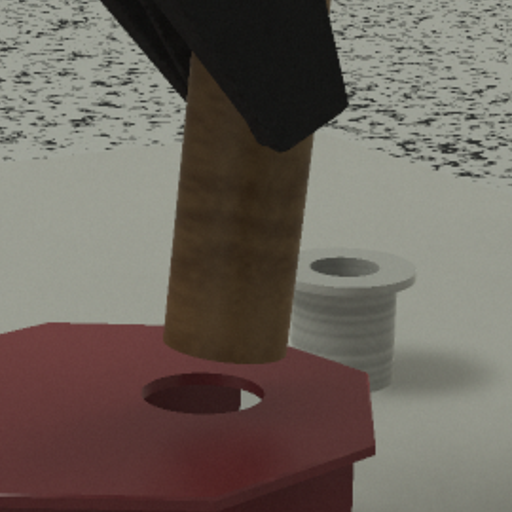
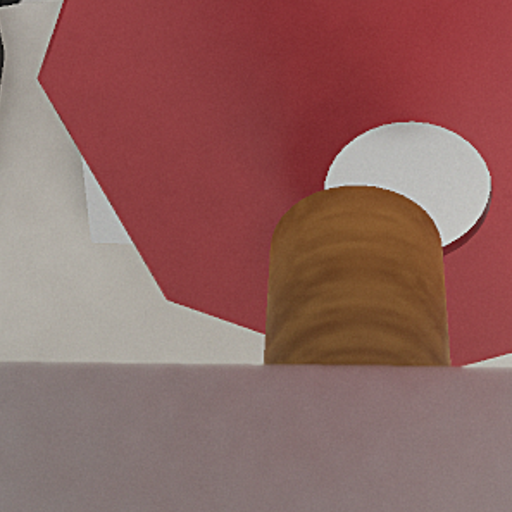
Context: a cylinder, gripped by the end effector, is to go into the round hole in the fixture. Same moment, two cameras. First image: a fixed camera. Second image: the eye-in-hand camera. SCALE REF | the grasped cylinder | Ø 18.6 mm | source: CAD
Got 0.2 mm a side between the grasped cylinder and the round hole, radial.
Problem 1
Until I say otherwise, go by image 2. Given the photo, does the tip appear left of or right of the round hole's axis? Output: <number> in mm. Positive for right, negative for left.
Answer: -6
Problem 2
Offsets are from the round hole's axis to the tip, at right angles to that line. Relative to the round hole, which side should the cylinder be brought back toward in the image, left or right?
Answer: Right
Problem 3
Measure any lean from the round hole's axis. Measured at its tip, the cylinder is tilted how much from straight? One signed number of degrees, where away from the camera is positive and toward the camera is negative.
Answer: -7°
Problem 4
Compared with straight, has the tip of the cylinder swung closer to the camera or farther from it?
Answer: closer
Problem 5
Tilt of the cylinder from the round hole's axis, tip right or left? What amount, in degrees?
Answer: 0°
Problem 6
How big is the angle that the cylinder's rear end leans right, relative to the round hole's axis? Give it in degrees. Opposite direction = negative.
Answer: 0
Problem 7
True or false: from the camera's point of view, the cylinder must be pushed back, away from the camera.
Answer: False
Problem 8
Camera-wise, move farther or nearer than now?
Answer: Nearer
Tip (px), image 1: (225, 346)
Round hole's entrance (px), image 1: (202, 392)
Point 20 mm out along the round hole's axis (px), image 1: (202, 266)
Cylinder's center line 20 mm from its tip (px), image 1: (240, 213)
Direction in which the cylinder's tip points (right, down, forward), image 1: [-0.14, 0.92, 0.38]
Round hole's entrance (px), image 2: (408, 195)
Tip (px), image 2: (356, 251)
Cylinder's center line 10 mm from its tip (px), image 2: (356, 317)
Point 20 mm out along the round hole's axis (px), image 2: (412, 304)
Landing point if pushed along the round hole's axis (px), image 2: (356, 204)
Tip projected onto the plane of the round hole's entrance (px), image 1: (224, 403)
